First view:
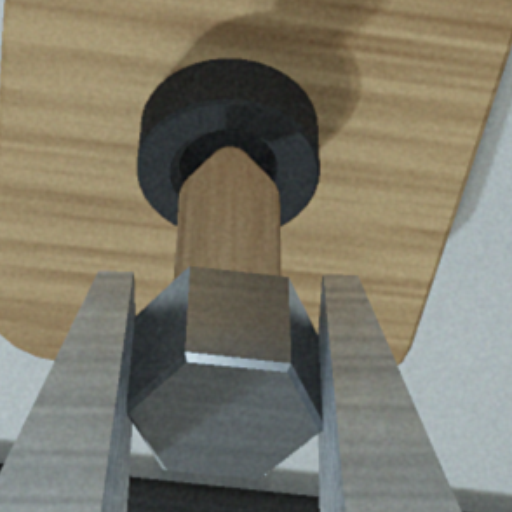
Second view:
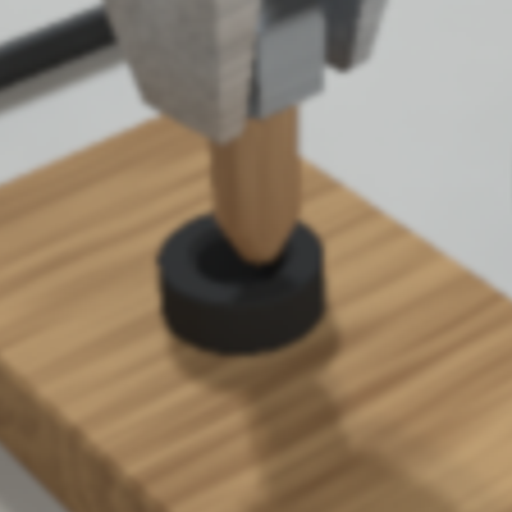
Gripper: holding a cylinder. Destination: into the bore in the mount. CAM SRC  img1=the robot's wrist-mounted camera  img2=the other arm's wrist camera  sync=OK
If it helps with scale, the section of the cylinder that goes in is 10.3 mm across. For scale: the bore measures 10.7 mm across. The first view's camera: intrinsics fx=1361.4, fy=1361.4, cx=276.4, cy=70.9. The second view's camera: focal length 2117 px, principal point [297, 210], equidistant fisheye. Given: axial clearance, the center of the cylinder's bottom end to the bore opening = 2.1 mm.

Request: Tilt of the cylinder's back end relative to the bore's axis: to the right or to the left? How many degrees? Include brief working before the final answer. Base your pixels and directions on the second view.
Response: Leading end at [259, 251]
20 mm back along its center line: [252, 106]
If it were straight, that would be at [252, 106]
The difference has a component of 0.0 px to the right
At about 8.99 px/mm, that's 0.0 / 8.99 = 0.0 mm
Its back end leans asin(0.0 / 20) = 0° that way
Answer: 0°
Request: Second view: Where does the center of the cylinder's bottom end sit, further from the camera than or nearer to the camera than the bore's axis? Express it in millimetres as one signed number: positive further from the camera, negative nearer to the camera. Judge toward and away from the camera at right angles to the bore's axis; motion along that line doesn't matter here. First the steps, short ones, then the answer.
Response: The second view: leading end at [259, 251], bore at [240, 253]
The first view: leading end at [230, 162], bore at [228, 174]
Let g be the gap along the axis, d the offset away from the second view's camera, and s the offset to the right in the second view
s ≈ 2.3 mm
In the second view it looks 0.1 mm out along the axis: 0.81 g + 0.59 d = 0.1
In the first view it looks 0.1 mm across the axis (right is positive): -0.68 d - 0.73 s = 0.1
Solving: g = 2.0 mm, d = -2.6 mm
Answer: -2.6
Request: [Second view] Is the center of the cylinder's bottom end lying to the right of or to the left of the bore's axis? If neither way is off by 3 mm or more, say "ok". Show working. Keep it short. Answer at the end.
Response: Leading end at [259, 251], bore at [240, 253]
Gap along the axis ≈ 2.1 mm
Pushed straight in, it lands at [260, 265]
Its miss has a component of 19.3 px to the right
Scale that way ≈ 8.49 px/mm
Offset = 19.3 / 8.49 = 2.3 mm
Answer: ok
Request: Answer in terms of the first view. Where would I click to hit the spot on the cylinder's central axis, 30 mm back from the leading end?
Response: [225, 383]
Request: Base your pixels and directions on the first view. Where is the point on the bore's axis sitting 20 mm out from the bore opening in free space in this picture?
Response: [225, 309]
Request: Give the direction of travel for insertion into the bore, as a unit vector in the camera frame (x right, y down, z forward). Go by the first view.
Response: [-0.01, -0.59, 0.80]
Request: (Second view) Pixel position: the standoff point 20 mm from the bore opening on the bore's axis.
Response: [232, 110]
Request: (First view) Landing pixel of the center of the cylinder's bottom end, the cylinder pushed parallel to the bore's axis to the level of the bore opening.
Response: [230, 149]
